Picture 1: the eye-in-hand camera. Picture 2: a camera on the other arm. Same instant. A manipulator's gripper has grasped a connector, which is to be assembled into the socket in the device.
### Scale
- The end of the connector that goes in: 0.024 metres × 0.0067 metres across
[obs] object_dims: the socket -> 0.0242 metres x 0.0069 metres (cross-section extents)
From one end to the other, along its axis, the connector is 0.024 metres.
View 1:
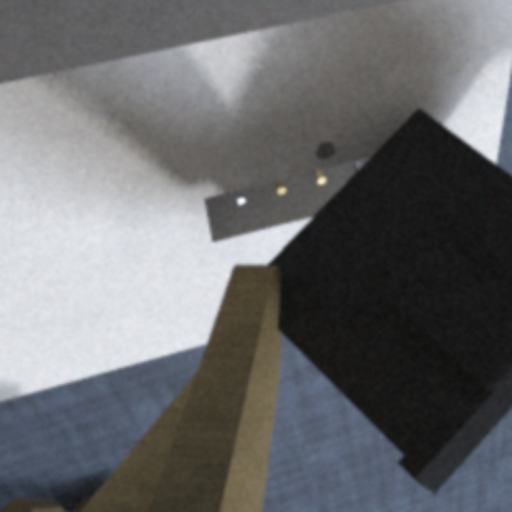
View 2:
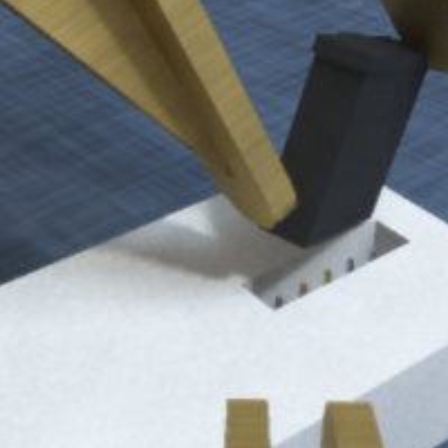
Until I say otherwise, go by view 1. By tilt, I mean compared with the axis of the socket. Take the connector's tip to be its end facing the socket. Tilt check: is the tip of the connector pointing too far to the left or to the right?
left

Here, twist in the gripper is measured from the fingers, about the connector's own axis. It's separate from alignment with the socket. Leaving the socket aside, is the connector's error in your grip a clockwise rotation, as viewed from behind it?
No

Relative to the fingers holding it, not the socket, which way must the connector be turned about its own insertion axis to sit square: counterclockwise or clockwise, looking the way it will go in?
Clockwise

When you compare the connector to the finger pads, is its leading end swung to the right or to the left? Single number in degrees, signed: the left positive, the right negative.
43

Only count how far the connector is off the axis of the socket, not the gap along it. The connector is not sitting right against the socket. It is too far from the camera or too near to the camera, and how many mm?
Too near to the camera, by 2 mm.

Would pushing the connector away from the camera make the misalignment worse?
No

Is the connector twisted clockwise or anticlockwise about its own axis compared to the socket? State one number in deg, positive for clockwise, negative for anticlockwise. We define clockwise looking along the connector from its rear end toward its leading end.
-22

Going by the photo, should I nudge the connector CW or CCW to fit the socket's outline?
Nudge it 22° CW.
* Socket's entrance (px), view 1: [326, 191]
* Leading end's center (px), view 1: [341, 211]
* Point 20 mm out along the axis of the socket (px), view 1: [393, 354]
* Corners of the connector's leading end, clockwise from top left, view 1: [417, 106], [433, 139], [266, 314], [239, 290]
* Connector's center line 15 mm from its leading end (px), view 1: [452, 307]
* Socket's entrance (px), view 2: [328, 262]
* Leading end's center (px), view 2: [317, 223]
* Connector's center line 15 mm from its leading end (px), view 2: [356, 114]
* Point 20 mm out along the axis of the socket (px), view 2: [336, 128]
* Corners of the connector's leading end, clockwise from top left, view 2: [256, 228], [329, 201], [370, 219], [304, 250]
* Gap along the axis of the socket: 5 mm
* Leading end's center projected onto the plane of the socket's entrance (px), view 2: [316, 253]
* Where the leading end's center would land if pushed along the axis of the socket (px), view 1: [325, 175]

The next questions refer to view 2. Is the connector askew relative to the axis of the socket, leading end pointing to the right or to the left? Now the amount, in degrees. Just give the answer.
16° left

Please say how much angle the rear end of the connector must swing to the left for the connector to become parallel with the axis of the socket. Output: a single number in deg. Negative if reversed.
16

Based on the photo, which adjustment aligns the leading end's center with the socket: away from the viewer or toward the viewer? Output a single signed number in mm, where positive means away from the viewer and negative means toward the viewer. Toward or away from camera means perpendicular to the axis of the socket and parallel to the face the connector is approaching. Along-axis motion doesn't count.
-2

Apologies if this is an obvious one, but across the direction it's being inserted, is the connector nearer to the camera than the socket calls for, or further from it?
further
